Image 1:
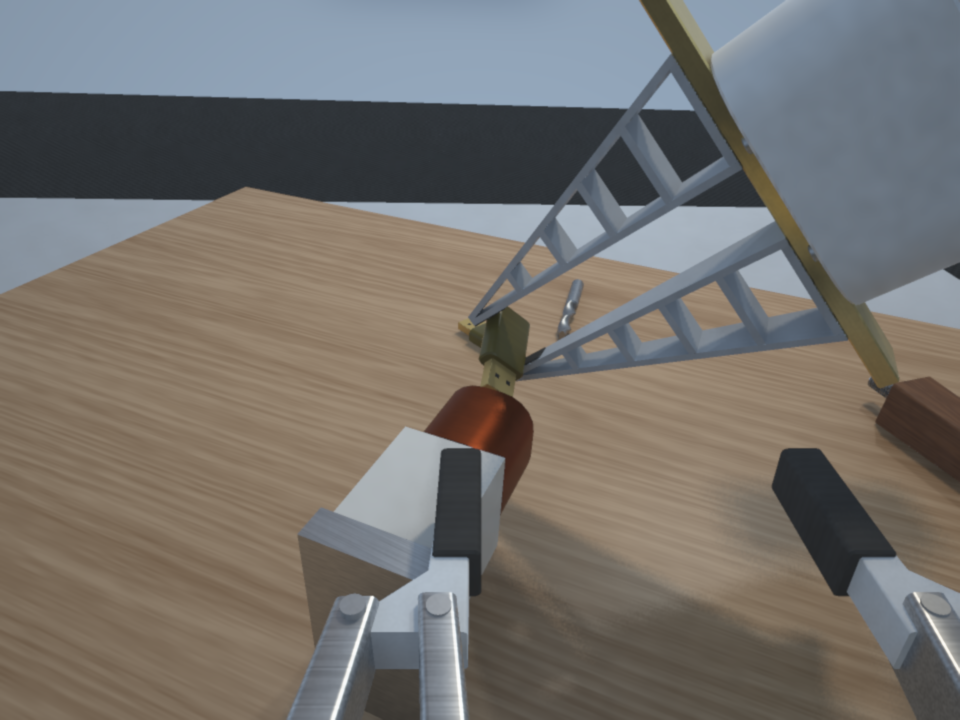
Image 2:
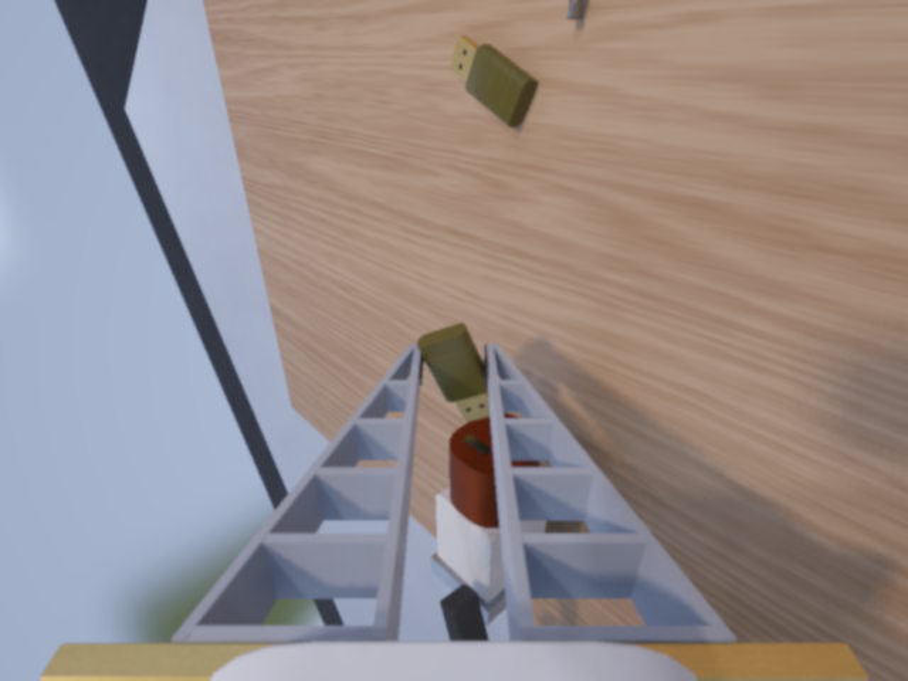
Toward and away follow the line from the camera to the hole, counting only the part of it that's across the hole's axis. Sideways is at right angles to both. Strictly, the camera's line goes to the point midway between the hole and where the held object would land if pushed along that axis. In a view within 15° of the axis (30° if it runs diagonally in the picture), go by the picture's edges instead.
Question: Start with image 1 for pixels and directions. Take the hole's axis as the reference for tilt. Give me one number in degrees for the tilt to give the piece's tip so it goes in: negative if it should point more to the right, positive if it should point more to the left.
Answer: +19.8°
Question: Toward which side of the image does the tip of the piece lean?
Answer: Right
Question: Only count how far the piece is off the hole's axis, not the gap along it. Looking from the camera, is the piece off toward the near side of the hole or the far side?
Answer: Far side
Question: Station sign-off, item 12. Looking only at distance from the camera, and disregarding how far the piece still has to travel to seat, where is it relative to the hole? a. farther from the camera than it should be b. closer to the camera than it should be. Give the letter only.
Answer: a
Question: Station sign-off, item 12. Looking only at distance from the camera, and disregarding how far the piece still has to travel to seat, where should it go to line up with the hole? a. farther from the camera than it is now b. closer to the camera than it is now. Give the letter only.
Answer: b
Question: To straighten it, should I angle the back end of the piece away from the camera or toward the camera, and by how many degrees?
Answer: Away from the camera, 10.0 degrees
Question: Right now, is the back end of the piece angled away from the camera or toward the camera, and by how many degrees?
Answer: Toward the camera, 10.0 degrees
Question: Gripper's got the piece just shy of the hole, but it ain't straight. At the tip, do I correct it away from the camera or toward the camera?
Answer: Toward
